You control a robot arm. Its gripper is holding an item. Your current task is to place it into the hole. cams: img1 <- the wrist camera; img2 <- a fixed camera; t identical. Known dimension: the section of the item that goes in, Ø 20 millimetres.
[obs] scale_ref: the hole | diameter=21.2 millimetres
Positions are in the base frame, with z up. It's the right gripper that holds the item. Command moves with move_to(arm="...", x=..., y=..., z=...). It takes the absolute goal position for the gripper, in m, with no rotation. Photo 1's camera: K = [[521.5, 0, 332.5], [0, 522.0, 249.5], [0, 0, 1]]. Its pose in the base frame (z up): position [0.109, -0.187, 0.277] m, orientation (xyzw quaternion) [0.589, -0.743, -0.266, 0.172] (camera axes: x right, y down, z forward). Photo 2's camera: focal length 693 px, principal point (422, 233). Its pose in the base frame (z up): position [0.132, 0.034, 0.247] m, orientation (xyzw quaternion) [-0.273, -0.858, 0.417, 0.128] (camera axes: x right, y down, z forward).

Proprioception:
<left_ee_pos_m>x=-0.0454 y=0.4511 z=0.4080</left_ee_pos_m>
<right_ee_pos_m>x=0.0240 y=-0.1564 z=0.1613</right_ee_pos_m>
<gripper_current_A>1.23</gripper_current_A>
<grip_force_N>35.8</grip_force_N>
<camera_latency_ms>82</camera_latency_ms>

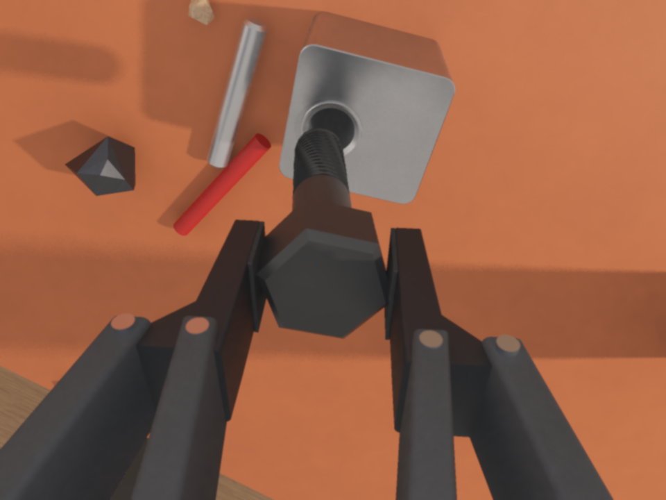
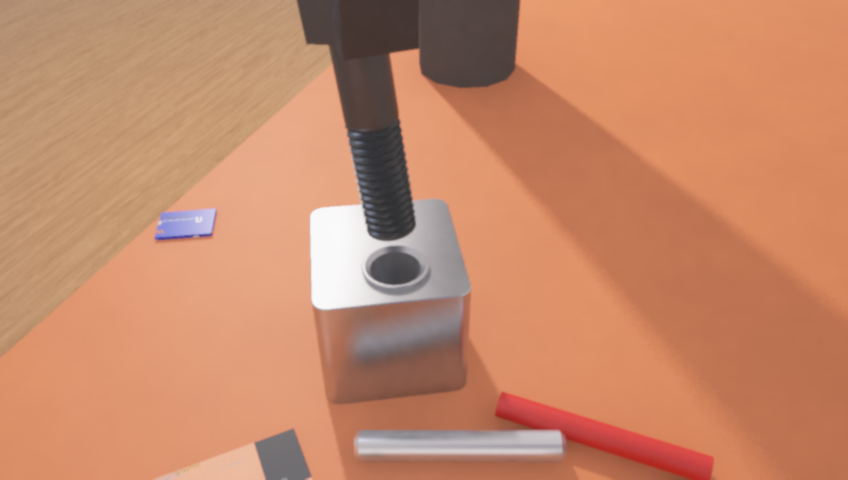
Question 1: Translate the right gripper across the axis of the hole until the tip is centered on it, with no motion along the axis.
move_to(arm="right", x=0.0212, y=-0.1594, z=0.1613)
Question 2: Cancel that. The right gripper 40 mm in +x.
move_to(arm="right", x=0.0640, y=-0.1564, z=0.1613)
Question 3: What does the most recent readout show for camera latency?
82 ms
